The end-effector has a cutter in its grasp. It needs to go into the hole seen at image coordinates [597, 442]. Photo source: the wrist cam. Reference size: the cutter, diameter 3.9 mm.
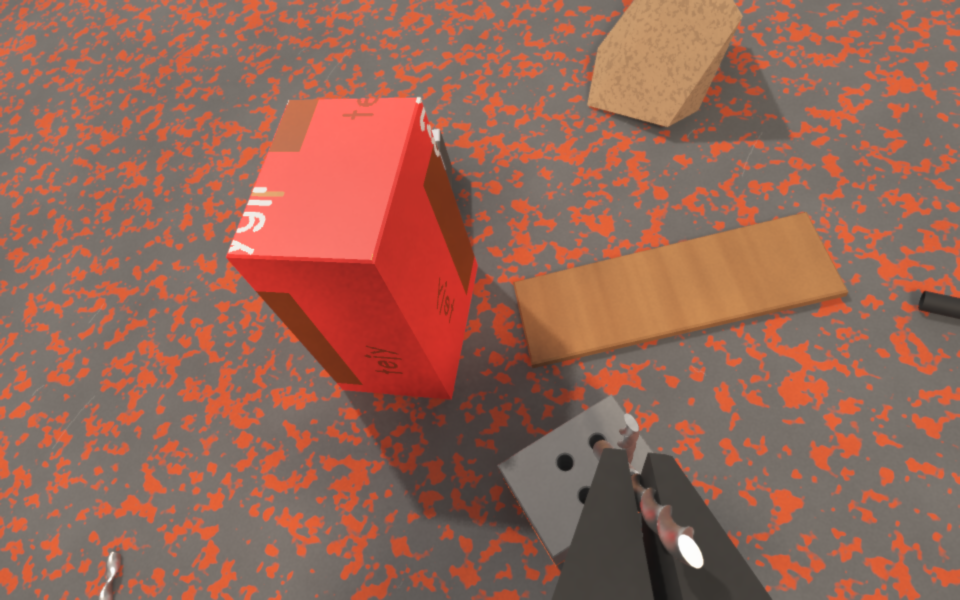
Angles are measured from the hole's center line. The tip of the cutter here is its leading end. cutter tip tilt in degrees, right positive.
-6
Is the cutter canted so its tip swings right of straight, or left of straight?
Left
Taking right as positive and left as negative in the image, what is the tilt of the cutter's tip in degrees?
-6°
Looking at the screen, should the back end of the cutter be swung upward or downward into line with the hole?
upward
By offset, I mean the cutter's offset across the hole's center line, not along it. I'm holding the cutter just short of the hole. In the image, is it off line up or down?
down
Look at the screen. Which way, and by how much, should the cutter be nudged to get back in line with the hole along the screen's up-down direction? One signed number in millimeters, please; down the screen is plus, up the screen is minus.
-11 mm
